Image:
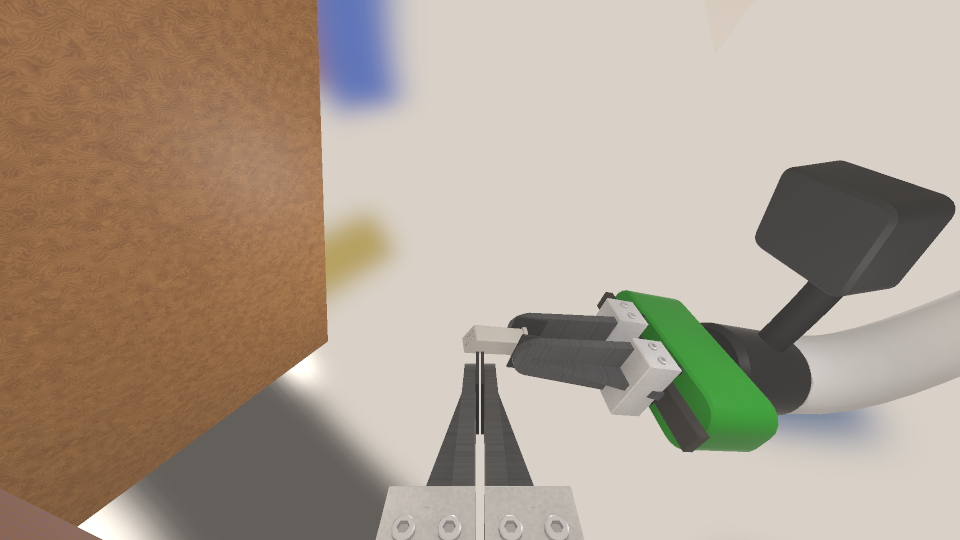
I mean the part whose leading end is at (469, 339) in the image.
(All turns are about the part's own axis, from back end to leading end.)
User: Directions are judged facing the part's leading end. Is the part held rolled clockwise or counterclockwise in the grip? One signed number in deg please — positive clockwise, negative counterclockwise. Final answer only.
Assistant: 15
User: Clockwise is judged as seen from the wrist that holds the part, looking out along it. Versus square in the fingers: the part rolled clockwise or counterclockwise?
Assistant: Counterclockwise
